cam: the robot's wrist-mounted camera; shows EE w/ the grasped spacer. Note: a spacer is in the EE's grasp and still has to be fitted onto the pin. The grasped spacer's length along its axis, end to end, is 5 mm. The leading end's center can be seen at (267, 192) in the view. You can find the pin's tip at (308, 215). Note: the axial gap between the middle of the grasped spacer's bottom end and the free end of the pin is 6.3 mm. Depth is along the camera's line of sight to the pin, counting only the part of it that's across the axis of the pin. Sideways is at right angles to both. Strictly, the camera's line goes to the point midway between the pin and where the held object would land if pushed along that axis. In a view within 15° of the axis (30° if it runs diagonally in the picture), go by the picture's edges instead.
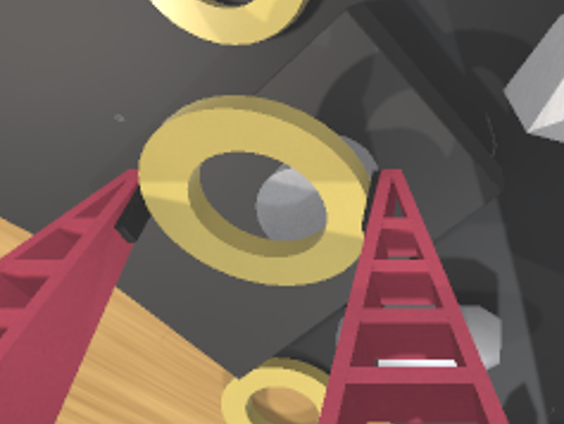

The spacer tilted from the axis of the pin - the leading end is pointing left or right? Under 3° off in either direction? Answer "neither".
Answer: Left
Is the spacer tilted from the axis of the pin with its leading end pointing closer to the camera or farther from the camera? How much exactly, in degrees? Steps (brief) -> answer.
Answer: If it were straight, the spacer would be seen about 33° from end-on
It's seen about 43° from end-on
Its rear end leans 43 - 33 = 10° farther from the camera, so its leading end points closer to the camera
=> 10° closer
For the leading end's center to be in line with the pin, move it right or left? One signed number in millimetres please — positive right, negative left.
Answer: +9.5
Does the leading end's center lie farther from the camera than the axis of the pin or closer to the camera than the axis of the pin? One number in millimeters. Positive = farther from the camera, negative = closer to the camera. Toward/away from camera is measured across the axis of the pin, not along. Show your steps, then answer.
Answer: Leading end at (267, 192), pin at (308, 215)
Gap along the axis ≈ 6.3 mm
Pushed straight on, it lands at (278, 180)
Its miss has a component of 11.1 px closer to the camera
Scale that way ≈ 3.9 px/mm
Offset = 11.1 / 3.9 = 2.8 mm
=> -2.8
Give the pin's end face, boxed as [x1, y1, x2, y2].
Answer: [256, 167, 359, 259]
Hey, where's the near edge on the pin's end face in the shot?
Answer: (337, 180)
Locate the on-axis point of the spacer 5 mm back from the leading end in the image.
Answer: (259, 207)
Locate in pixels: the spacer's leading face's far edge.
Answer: (221, 250)
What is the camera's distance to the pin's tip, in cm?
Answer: 12.7 cm
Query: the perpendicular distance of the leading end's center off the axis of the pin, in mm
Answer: 9.9
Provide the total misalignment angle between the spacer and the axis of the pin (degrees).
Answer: 12
